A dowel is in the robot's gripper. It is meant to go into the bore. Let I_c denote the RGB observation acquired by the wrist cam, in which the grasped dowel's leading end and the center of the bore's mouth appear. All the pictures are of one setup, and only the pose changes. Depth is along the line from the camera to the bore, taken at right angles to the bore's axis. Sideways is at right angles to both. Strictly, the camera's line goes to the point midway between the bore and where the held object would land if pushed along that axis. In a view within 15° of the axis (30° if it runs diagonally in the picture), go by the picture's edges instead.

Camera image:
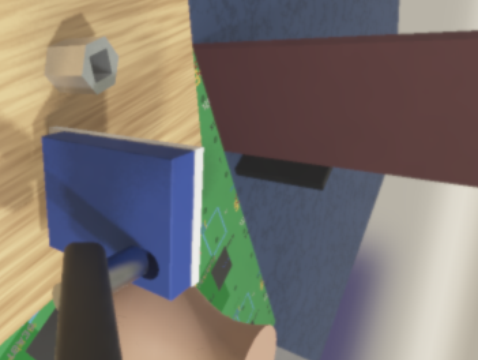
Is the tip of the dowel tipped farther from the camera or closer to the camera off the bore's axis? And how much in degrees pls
Farther, 1.2 deg
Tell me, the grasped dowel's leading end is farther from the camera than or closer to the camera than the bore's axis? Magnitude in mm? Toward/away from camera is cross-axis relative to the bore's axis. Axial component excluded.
Farther, 1 mm
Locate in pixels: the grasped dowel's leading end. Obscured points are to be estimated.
(135, 260)

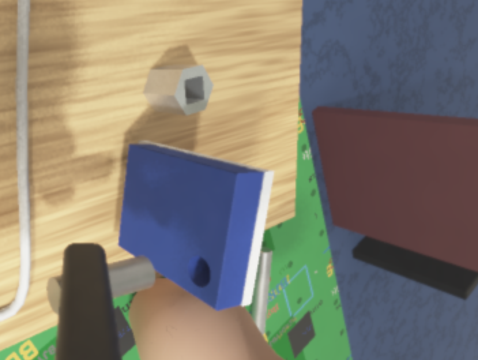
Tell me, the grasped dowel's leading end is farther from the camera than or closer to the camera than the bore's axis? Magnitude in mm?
Closer, 2 mm
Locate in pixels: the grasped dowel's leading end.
(144, 271)

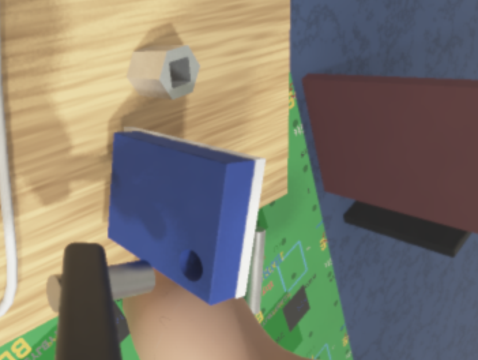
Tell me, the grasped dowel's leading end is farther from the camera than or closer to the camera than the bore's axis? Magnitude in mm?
Farther, 3 mm
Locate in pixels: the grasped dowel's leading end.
(145, 276)

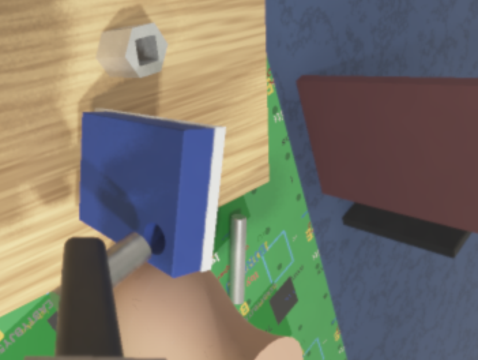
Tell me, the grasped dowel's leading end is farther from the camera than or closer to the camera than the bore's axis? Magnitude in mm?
Closer, 1 mm
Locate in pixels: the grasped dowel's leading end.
(139, 246)

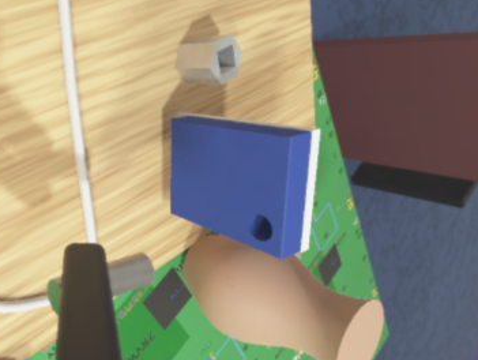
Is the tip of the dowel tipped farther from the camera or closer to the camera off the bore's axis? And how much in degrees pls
Farther, 2.1 deg
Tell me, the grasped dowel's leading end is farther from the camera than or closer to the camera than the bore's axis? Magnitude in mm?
Farther, 1 mm
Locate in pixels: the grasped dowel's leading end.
(143, 268)

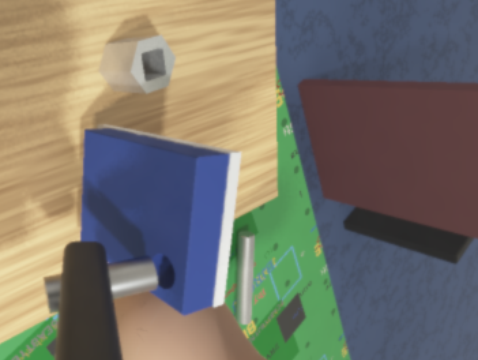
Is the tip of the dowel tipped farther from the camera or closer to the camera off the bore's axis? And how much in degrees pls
Closer, 19.5 deg
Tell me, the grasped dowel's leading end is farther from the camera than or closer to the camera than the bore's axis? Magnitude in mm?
Farther, 1 mm
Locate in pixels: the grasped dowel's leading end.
(150, 272)

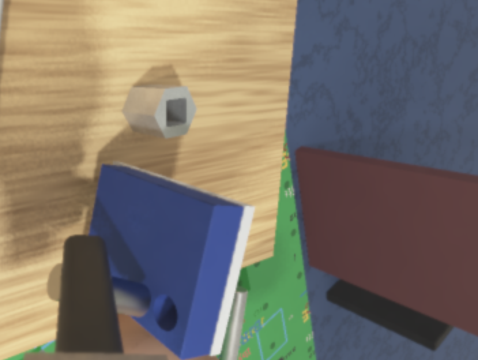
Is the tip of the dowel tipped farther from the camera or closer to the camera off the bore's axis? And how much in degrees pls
Farther, 6.7 deg
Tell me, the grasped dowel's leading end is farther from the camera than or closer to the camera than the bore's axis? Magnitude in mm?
Farther, 8 mm
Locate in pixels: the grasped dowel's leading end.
(139, 300)
